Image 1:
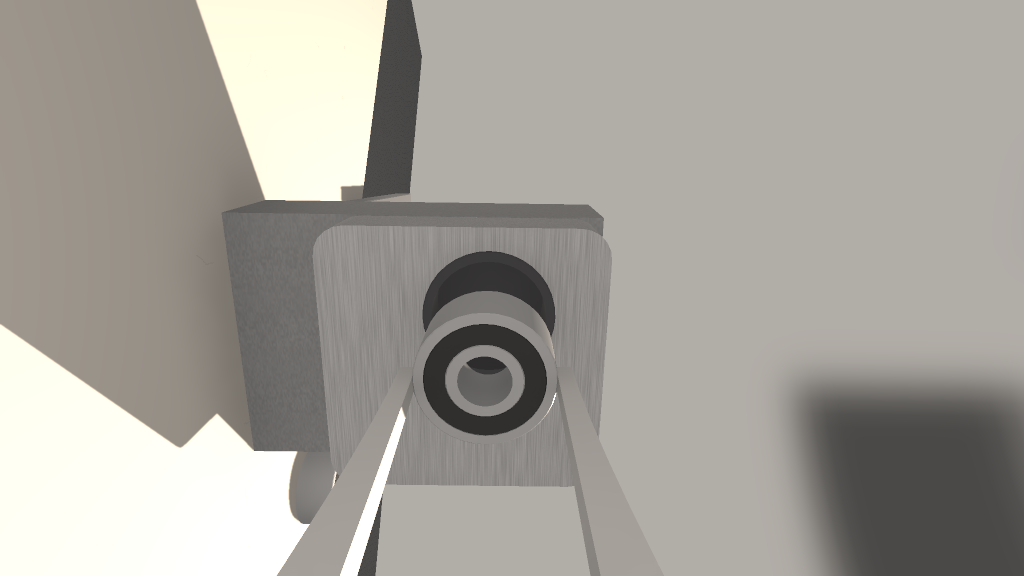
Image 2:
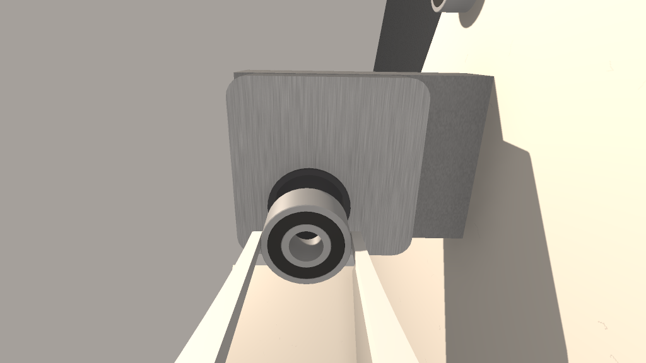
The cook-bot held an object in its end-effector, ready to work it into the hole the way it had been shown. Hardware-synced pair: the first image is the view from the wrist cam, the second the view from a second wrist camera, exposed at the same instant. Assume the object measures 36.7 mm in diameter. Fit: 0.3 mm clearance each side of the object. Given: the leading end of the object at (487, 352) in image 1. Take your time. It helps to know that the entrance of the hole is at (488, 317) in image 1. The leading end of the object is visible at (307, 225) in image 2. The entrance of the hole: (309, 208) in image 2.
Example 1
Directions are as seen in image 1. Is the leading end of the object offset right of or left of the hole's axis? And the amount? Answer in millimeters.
0.5 mm right
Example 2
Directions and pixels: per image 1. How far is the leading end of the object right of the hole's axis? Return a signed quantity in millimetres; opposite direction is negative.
0.5
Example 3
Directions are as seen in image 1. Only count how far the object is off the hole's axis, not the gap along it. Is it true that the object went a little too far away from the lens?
Yes
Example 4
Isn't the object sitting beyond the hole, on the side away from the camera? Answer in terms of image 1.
Yes
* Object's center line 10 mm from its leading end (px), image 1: (486, 368)
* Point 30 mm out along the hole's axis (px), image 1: (485, 356)
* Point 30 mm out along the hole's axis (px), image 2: (307, 239)
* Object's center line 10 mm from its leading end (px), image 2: (306, 237)
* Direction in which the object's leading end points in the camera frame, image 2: [-0.01, -0.33, 0.94]
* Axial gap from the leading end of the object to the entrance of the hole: 22.0 mm
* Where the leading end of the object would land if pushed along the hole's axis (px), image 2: (308, 204)
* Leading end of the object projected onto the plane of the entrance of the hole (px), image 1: (489, 324)
